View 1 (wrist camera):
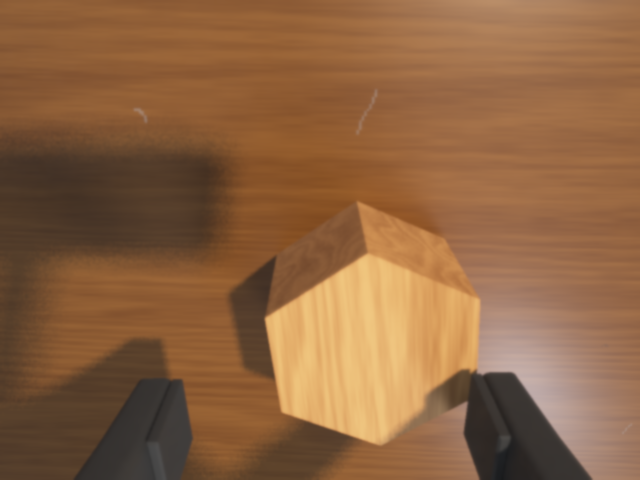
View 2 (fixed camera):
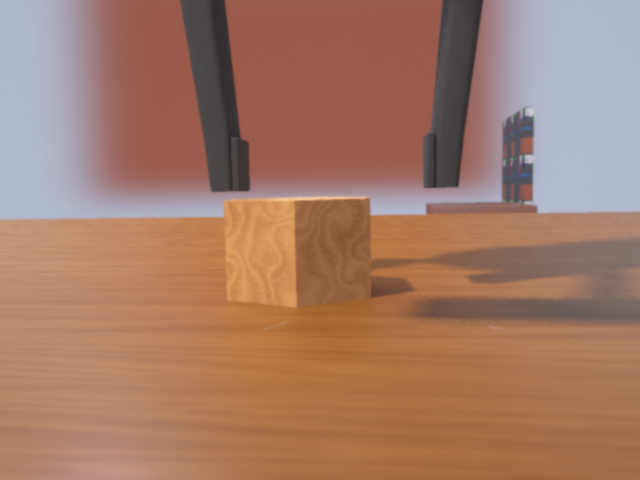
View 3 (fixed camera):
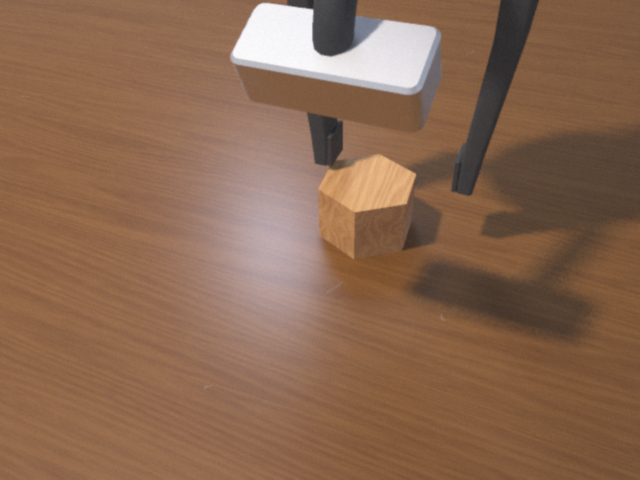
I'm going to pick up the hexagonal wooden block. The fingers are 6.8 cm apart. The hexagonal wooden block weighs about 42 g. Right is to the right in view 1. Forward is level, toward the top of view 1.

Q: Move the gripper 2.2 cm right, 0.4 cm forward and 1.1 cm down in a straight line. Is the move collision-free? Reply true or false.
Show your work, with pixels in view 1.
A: Path of the gripper's tip: (327, 406) to (412, 365)
Height above the table: 3.7 cm to 2.6 cm
After 2.4 cm, a finger hits the hexagonal wooden block at (272, 359).
Answer: false
